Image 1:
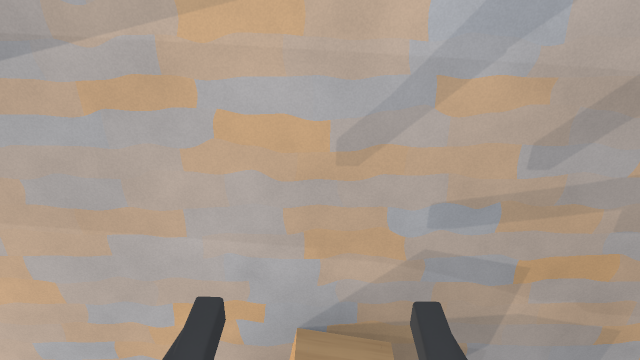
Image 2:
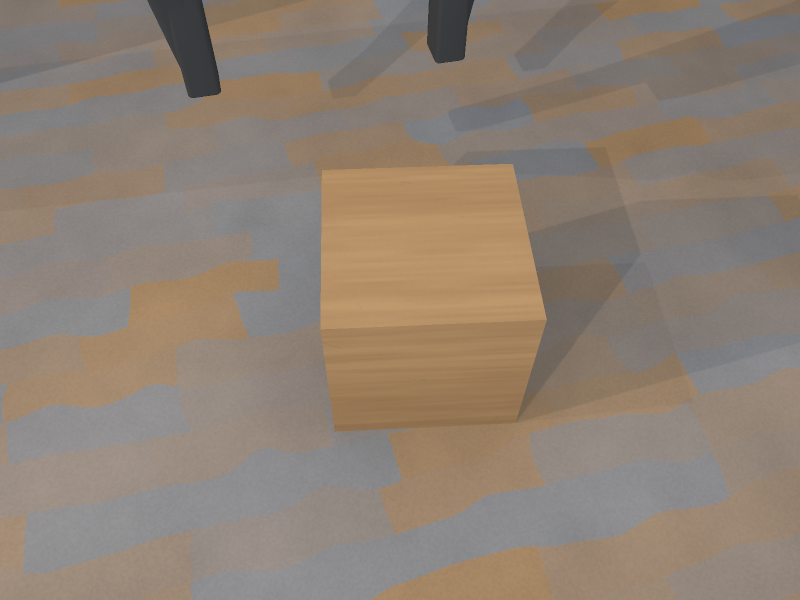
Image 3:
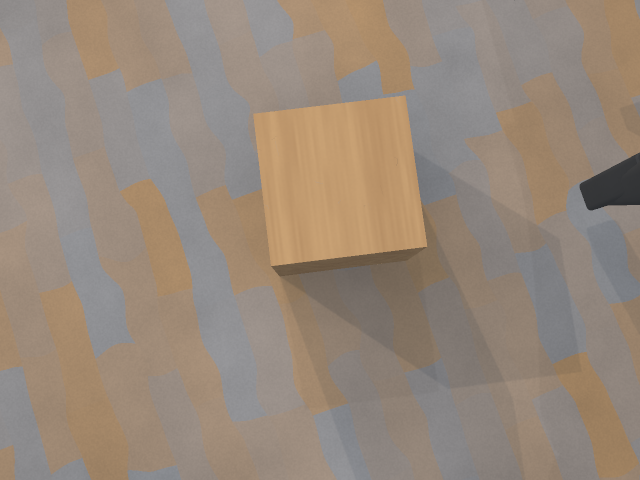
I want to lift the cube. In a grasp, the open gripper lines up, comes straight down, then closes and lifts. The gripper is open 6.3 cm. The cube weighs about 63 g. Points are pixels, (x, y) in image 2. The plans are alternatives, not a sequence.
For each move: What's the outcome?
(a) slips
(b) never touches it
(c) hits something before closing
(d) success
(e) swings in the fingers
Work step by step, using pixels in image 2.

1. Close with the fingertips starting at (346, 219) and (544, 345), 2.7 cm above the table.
Way in: a finger hits the cube at (324, 173).
Answer: c

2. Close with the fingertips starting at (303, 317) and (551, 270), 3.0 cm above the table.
Way in: clear.
The fingers overlap it by 1.8 cm from their tips.
Width at the pads: 4.9 cm
Once gripped, the pads press on it about 10° from head-on.
Weight: about 63 g
Center of mass: (421, 300), 0.3 cm horizontally from the middle of where it's gripped
The pads can hold that.
Answer: d
